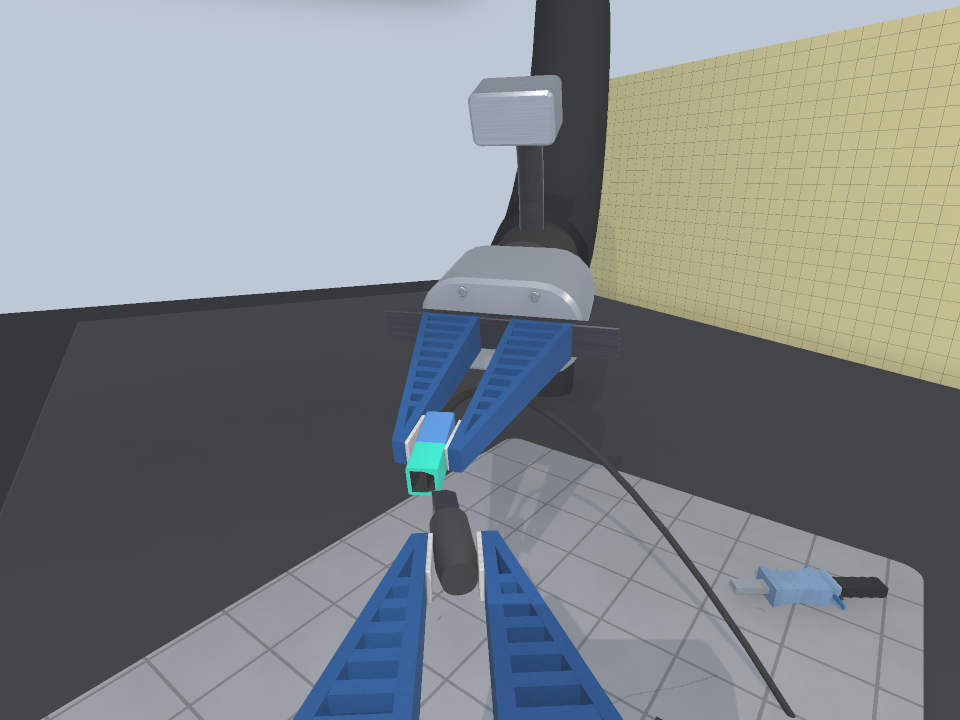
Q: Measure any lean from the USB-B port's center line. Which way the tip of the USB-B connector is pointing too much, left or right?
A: It points too much to the left.
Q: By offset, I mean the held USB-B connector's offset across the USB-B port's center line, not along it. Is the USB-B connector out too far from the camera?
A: Yes
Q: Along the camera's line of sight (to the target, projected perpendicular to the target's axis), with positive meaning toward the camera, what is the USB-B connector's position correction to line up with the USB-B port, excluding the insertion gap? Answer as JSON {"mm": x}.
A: {"mm": 1}
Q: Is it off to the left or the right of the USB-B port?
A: right
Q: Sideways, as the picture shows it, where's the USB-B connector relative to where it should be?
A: Too far right
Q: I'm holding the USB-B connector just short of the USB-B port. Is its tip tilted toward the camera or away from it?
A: Away from the camera.
